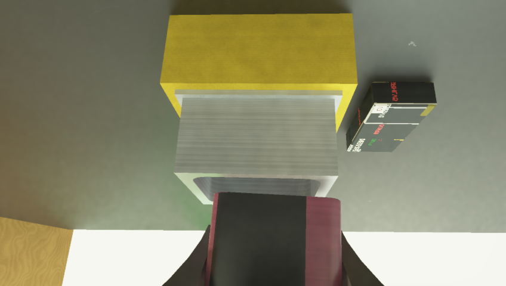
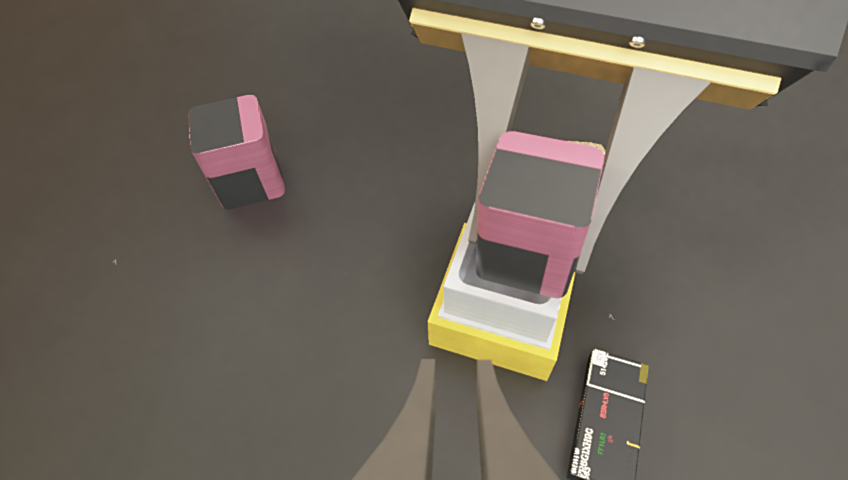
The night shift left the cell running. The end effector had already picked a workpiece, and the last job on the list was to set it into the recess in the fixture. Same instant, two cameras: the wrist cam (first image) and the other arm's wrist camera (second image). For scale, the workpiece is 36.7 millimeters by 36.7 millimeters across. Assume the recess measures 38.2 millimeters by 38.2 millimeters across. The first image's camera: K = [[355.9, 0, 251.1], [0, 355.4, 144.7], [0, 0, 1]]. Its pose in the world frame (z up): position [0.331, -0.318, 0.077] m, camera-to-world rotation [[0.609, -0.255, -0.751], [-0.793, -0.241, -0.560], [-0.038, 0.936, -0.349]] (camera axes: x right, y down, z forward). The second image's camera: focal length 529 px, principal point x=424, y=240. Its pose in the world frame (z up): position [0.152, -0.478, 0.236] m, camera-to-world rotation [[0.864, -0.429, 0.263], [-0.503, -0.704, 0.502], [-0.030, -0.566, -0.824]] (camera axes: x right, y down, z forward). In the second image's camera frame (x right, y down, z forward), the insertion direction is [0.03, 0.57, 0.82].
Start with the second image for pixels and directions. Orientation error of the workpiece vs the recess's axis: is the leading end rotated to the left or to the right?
Right
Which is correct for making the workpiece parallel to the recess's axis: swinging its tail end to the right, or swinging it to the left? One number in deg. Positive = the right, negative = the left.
2
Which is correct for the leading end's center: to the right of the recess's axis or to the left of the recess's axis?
Right
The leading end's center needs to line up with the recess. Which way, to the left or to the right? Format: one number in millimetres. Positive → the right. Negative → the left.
-6.1
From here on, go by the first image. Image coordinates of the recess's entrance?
x=258, y=192
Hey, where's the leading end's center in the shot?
x=276, y=206
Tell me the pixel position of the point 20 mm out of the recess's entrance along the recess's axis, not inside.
x=256, y=255
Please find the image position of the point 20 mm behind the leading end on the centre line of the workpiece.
x=273, y=271
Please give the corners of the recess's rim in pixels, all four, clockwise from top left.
x=189, y=176, x=323, y=179, x=310, y=205, x=210, y=202
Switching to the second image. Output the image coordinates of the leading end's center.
x=528, y=251
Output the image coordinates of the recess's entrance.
x=512, y=255
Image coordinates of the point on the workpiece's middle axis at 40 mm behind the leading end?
x=540, y=187
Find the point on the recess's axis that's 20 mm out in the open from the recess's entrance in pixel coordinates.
x=517, y=227
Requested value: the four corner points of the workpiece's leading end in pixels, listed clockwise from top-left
x=496, y=207, x=581, y=227, x=565, y=301, x=472, y=277
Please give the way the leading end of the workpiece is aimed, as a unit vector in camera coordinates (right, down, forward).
[0.06, 0.57, 0.82]
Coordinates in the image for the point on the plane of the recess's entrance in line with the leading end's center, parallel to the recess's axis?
x=527, y=257
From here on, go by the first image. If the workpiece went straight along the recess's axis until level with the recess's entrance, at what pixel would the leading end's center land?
x=276, y=192
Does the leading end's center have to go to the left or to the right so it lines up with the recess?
Left
